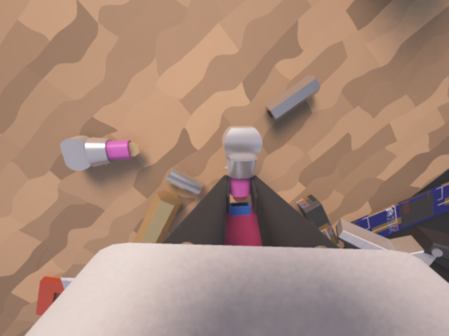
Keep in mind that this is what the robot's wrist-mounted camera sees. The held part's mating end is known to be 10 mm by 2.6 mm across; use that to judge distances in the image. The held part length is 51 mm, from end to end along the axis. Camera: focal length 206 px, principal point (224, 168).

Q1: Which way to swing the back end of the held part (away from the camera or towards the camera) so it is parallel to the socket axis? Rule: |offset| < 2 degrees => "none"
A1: none
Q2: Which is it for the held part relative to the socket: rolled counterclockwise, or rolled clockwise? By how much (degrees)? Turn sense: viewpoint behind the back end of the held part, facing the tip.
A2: Can't tell exactly from this view: somewhere between 14 degrees clockwise and 19 degrees counterclockwise. A closer look or another angle would help.
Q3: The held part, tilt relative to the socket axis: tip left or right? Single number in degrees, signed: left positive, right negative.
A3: 0
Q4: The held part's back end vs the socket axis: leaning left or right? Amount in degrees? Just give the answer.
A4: 0 degrees
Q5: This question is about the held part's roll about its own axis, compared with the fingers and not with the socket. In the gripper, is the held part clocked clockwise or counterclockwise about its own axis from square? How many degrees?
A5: Unclear from this view: somewhere between 3 degrees clockwise and 29 degrees counterclockwise. A closer look or another angle would help.
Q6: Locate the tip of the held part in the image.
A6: (239, 201)
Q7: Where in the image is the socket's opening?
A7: (239, 204)
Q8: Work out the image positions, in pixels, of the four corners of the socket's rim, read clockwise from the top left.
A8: (231, 203), (246, 203), (247, 205), (232, 206)
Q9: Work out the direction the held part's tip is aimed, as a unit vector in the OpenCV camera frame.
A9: [0.00, 0.94, 0.33]
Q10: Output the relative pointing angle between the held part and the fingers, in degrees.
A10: 90
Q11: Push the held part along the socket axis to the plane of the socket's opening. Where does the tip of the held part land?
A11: (239, 204)
